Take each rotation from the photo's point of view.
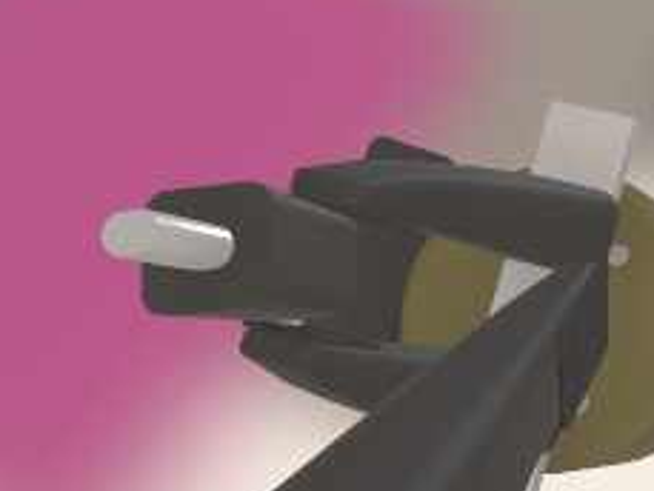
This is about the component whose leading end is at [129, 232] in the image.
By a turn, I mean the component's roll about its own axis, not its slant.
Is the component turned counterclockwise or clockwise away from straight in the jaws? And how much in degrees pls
Counterclockwise, 19 deg
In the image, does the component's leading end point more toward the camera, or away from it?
Toward
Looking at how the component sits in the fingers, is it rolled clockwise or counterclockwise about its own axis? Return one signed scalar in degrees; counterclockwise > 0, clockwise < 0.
+19
